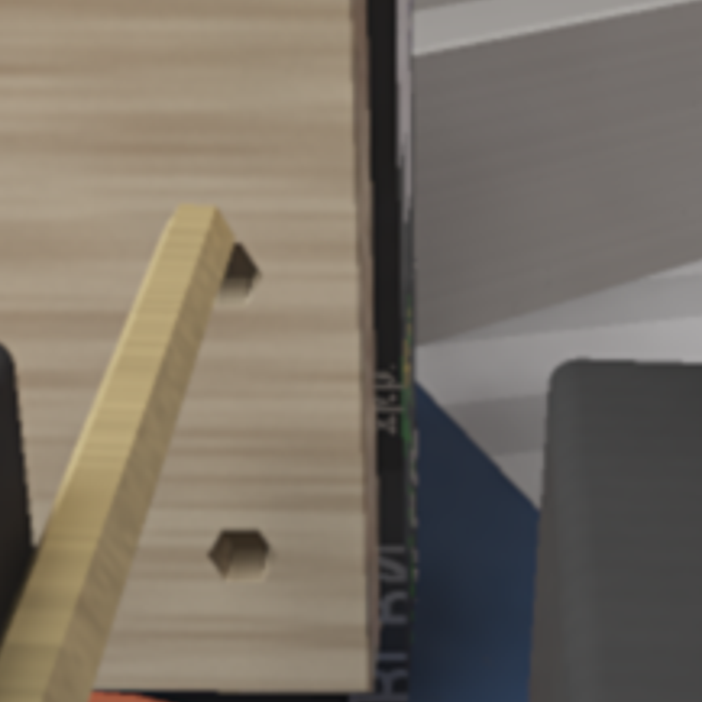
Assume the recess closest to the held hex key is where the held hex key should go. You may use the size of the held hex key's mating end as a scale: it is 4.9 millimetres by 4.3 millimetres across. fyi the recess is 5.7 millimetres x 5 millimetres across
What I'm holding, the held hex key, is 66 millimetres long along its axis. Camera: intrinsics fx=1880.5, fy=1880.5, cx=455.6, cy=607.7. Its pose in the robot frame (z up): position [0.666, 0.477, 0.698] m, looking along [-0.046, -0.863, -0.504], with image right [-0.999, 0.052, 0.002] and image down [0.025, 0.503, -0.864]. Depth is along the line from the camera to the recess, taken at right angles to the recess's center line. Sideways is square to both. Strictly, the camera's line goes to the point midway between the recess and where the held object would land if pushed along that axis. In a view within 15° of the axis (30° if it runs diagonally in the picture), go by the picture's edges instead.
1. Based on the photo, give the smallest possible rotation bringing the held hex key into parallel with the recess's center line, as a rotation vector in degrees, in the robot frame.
[2, 0, 0]
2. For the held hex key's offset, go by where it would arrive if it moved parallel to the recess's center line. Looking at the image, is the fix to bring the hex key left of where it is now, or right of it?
The fix is to bring it right.
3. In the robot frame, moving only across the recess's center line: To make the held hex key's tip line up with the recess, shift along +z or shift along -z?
-z
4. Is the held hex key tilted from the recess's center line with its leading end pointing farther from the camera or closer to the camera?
closer
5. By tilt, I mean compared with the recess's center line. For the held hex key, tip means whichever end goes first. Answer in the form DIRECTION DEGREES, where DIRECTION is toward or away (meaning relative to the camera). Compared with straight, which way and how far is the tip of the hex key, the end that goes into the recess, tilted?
toward 2
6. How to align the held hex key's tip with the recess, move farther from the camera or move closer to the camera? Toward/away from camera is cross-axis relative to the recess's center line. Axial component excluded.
farther
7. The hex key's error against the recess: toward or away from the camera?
Toward
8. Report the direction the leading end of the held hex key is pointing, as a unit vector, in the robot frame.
[-0.07, -1.00, 0.04]
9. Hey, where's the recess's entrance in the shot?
(224,274)
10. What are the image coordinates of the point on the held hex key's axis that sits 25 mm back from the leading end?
(141,395)
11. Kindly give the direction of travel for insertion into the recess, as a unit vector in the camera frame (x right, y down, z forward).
[0.02, -0.50, 0.86]
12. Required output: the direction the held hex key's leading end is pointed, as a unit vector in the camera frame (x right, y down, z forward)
[0.02, -0.54, 0.84]
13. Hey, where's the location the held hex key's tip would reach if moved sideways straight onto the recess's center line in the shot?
(207,322)
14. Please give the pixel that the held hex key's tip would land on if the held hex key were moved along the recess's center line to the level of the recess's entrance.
(217,190)
